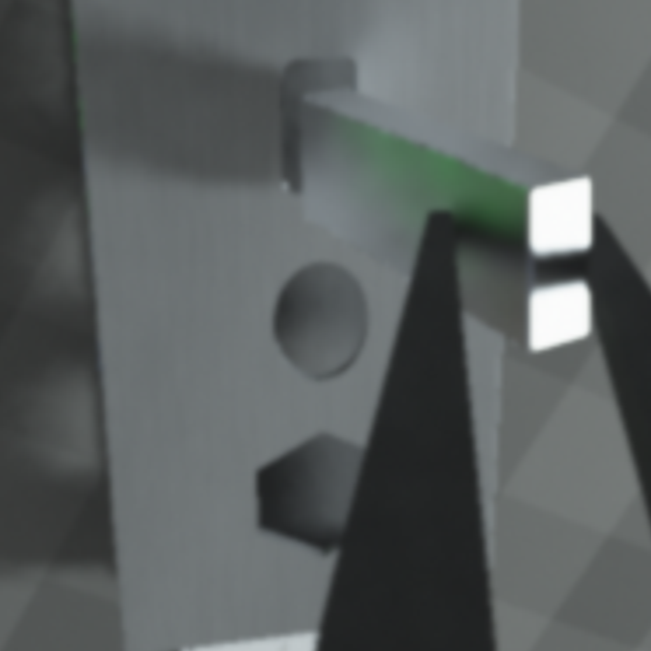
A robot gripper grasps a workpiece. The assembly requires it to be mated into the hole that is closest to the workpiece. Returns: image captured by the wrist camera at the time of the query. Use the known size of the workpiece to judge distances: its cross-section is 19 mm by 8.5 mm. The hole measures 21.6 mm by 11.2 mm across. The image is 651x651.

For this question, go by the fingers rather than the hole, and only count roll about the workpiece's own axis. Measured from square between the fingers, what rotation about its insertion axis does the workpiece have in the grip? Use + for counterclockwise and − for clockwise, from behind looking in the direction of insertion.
2.8°
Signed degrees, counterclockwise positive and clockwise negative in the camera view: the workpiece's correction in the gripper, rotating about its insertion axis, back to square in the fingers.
-2.8°
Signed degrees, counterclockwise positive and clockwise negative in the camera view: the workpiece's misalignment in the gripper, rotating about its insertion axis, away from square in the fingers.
2.8°
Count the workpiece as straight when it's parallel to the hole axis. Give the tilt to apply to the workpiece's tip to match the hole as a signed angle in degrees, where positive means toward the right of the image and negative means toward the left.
+21.5°
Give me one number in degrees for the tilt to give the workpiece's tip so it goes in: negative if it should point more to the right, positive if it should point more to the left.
-21.5°
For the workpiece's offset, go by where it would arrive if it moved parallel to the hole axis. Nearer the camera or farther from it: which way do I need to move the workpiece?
Nearer the camera.
